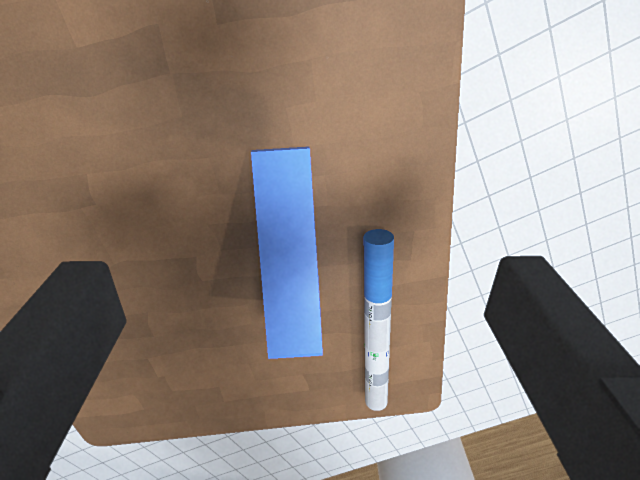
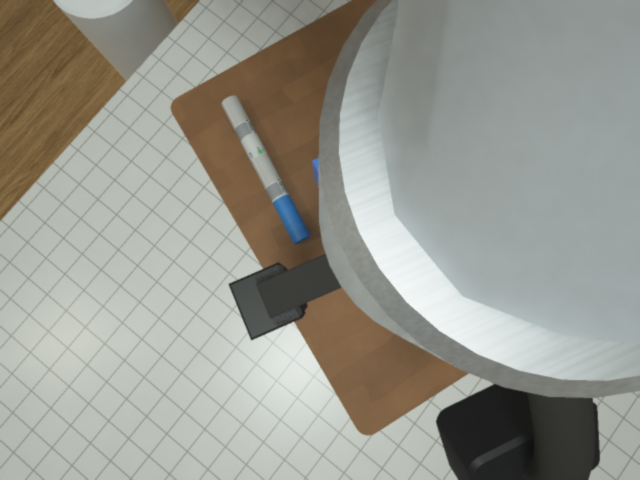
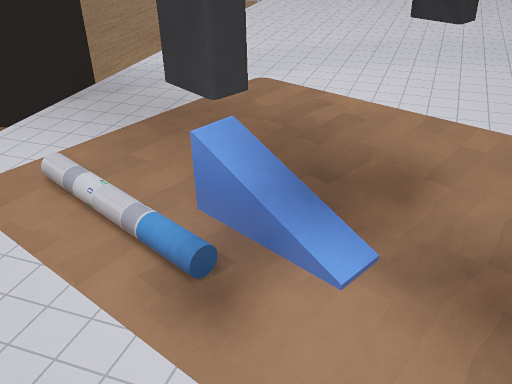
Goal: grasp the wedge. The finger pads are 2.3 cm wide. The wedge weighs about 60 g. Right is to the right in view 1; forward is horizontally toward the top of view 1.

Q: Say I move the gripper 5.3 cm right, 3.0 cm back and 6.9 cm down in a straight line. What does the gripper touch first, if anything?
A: Nothing
